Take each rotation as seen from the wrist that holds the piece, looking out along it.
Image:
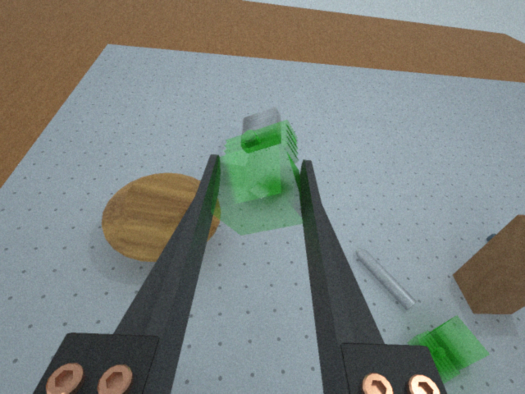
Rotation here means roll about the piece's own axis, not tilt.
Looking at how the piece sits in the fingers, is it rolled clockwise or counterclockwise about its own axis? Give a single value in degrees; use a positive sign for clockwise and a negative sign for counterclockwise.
-28.5

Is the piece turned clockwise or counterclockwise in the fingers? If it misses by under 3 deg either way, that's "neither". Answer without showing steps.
counterclockwise
